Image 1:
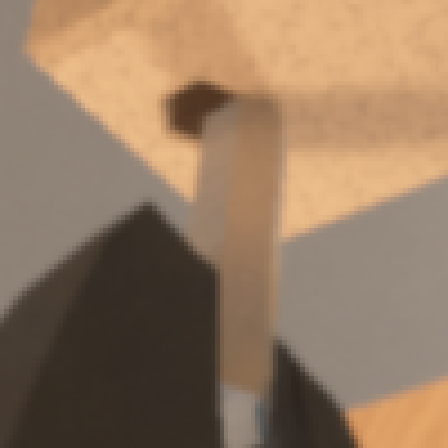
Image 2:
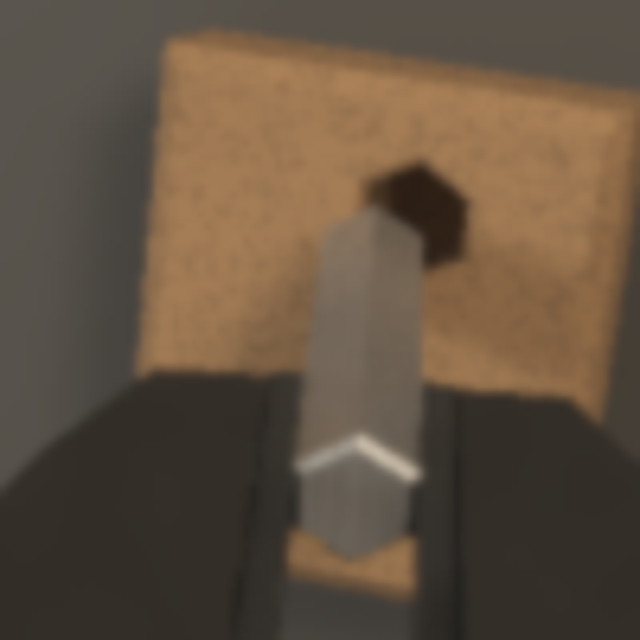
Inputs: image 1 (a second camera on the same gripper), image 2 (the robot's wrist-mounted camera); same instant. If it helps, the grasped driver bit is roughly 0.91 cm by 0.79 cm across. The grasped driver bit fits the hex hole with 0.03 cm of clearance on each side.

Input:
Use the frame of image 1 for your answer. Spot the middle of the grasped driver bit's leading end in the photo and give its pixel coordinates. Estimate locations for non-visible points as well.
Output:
[246, 131]
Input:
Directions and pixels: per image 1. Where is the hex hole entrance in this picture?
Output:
[206, 117]
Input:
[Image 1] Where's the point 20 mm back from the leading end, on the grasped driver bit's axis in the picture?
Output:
[233, 249]
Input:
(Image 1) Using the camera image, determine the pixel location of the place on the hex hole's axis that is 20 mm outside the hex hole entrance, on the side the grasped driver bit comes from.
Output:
[190, 274]
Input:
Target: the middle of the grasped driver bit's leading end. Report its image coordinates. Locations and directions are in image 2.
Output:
[370, 256]
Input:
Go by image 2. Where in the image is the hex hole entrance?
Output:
[413, 223]
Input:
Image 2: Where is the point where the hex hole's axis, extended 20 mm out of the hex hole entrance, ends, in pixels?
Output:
[355, 268]
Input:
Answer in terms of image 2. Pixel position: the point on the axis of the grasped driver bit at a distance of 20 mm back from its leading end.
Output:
[364, 355]
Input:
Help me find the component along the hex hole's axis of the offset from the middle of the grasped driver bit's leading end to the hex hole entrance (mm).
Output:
1.2 mm
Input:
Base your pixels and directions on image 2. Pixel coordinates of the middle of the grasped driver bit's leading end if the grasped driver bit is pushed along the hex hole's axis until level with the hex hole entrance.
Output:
[373, 254]
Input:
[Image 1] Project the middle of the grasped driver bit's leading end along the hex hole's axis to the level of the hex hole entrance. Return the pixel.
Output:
[247, 122]
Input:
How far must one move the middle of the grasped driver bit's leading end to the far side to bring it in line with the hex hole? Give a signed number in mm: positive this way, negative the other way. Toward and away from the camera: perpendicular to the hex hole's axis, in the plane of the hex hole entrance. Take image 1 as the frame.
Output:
-0.3
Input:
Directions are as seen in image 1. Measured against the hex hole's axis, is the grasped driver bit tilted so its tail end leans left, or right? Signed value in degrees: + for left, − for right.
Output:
1
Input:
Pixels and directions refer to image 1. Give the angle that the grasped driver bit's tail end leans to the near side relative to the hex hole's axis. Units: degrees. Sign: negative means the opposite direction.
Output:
16
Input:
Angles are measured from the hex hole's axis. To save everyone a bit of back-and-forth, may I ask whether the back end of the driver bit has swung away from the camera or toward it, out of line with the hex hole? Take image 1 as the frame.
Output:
Toward
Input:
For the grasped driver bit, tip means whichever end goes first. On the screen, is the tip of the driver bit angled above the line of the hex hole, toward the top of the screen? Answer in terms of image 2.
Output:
Yes
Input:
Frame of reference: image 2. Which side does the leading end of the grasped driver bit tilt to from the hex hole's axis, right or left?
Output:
Left
